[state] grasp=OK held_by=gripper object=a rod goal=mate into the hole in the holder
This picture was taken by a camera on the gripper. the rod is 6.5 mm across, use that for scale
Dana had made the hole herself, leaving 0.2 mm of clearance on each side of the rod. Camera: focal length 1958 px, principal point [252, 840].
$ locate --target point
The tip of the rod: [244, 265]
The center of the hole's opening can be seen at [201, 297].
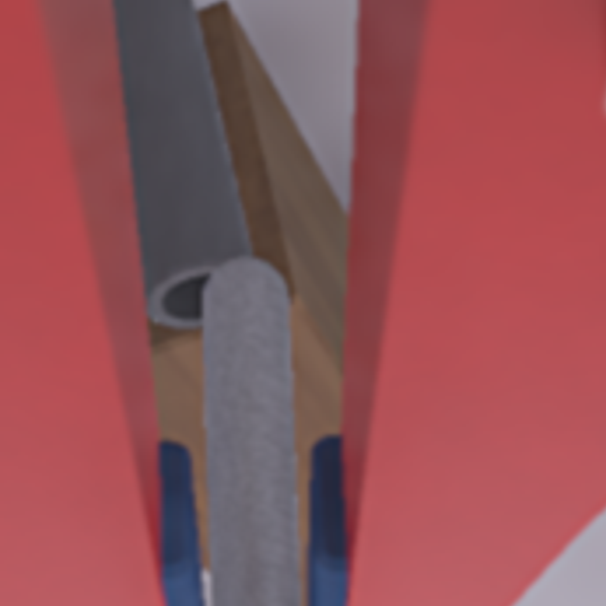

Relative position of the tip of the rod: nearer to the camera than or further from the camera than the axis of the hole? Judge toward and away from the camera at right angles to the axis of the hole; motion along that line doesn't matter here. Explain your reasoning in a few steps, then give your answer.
Leading end at [244, 265], hole at [201, 297]
Gap along the axis ≈ 5.6 mm
Pushed straight in, it lands at [229, 201]
Its miss has a component of 86.6 px nearer to the camera
Scale that way ≈ 6.94 px/mm
Offset = 86.6 / 6.94 = 12.5 mm
Answer: Nearer

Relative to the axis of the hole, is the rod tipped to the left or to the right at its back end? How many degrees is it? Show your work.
Leading end at [244, 265]
20 mm back along its center line: [252, 506]
If it were straight, that would be at [298, 502]
The difference has a component of 46.0 px to the left
At about 13.75 px/mm, that's 46.0 / 13.75 = 3.3 mm
Its back end leans asin(3.3 / 20) = 9° that way, so its leading end points to the right
Answer: Left, 9 deg

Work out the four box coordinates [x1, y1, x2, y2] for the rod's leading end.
[224, 254, 263, 276]

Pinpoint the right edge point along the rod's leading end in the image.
[263, 263]

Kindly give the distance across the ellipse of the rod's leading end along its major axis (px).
39 px

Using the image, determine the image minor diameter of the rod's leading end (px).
22 px

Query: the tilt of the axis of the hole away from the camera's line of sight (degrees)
59 deg

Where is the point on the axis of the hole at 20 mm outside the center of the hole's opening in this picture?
[249, 515]

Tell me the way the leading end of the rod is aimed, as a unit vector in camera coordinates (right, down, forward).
[-0.03, -0.96, 0.28]

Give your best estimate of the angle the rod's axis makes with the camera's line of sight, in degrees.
58 deg
